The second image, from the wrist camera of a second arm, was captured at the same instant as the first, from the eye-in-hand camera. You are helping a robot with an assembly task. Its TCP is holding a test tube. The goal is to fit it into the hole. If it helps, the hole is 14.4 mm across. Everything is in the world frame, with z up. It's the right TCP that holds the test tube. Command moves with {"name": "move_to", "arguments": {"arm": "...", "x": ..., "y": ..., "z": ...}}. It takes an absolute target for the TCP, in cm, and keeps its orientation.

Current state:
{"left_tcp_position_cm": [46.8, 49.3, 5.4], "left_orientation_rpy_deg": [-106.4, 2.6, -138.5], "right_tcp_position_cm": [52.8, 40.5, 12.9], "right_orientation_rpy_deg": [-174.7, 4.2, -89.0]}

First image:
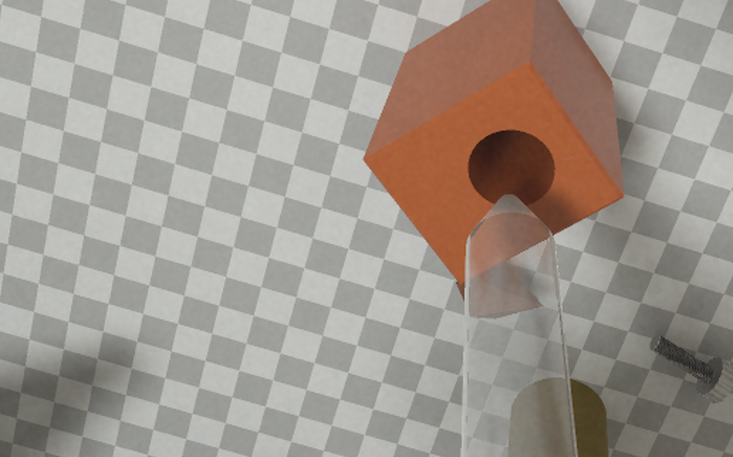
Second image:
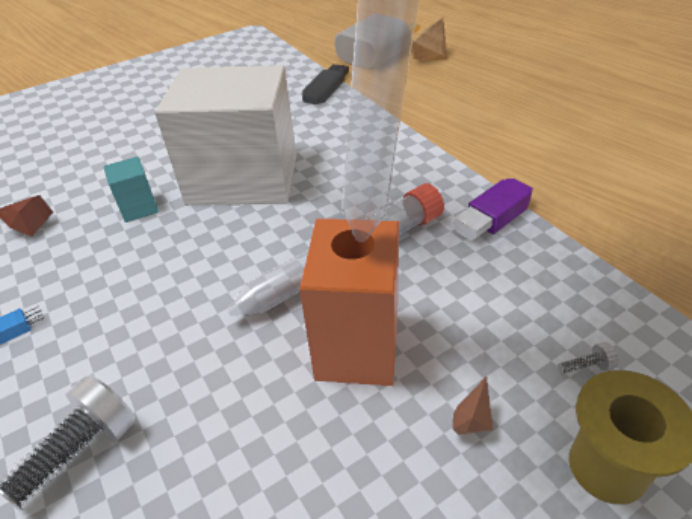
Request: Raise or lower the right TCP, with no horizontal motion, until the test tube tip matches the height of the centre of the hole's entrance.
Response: {"name": "move_to", "arguments": {"arm": "right", "x": 52.8, "y": 40.5, "z": 12.4}}
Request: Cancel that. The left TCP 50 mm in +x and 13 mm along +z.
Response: {"name": "move_to", "arguments": {"arm": "left", "x": 51.8, "y": 49.3, "z": 6.7}}
